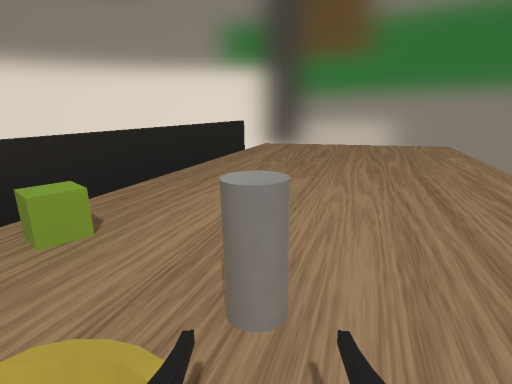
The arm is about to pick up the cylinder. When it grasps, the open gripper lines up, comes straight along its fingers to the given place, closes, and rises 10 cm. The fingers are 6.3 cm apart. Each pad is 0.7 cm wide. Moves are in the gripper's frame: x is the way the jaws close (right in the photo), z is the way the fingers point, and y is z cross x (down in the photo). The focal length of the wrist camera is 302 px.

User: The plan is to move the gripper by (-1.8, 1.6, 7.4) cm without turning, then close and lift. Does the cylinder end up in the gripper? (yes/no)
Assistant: no

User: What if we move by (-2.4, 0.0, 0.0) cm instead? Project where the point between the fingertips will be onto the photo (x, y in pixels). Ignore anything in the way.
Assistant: (210, 335)

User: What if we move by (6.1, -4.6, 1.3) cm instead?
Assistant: (403, 227)

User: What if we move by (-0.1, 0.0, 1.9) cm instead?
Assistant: (263, 309)

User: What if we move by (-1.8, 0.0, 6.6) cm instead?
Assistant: (237, 263)
